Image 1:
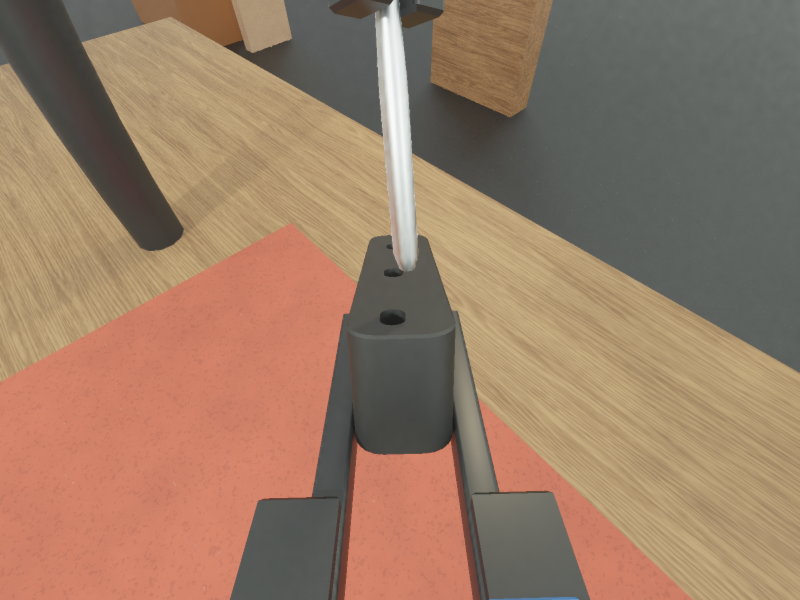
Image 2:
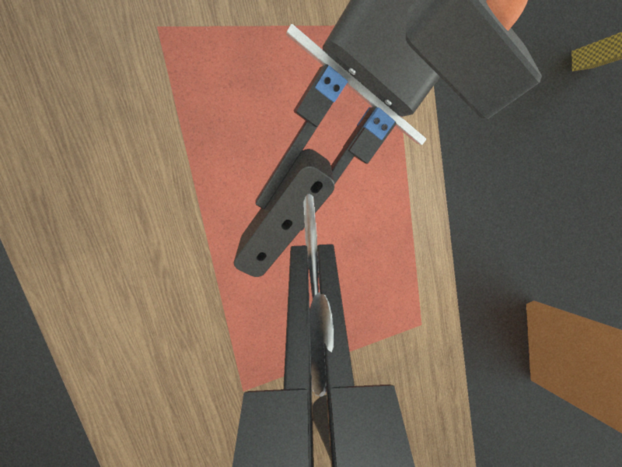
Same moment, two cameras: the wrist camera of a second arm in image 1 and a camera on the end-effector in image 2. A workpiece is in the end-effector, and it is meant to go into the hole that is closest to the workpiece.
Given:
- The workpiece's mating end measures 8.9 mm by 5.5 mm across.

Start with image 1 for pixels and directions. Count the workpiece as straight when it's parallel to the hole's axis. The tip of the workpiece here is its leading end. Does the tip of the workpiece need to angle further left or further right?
Further left

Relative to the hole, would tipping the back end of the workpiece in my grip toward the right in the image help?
Yes

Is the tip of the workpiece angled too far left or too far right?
Too far right

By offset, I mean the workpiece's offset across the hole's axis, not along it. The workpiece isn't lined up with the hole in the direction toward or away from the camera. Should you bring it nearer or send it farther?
Nearer

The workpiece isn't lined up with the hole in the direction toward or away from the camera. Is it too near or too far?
Too far

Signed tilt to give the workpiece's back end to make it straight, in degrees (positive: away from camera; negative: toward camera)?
-2°

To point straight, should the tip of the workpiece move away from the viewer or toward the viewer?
away

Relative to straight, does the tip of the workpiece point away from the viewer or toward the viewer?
toward

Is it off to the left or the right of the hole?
right
